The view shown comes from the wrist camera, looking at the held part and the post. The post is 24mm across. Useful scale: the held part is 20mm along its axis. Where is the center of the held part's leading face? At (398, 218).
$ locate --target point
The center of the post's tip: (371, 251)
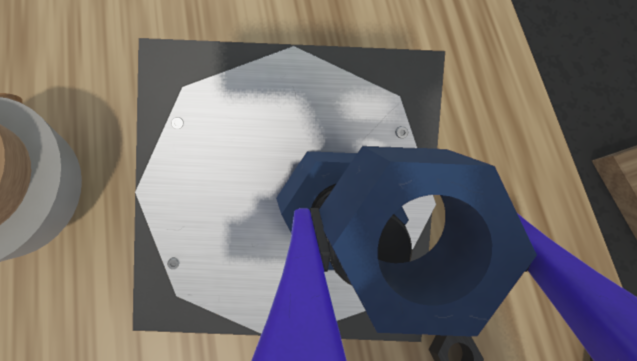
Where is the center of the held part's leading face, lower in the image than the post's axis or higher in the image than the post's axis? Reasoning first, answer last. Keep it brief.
Leading end at (398, 218), post at (371, 251)
Gap along the axis ≈ 3.6 mm
Pushed straight on, it lands at (393, 214)
Its miss has a component of 37.5 px toward the top of the picture
Scale that way ≈ 3.52 px/mm
Offset = 37.5 / 3.52 = 10.7 mm
=> Higher
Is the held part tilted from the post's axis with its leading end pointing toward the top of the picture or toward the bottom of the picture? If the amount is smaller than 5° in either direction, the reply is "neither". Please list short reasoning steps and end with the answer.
Leading end at (398, 218)
20 mm back along its center line: (433, 250)
If it were straight, that would be at (434, 249)
The difference has a component of 1.0 px toward the bottom of the picture
At about 4.46 px/mm, that's 1.0 / 4.46 = 0.2 mm
Its rear end leans asin(0.2 / 20) = 1° that way, so its leading end points toward the top of the picture
=> neither
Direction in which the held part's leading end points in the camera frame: [0.00, -0.10, 1.00]
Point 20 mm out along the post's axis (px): (399, 287)
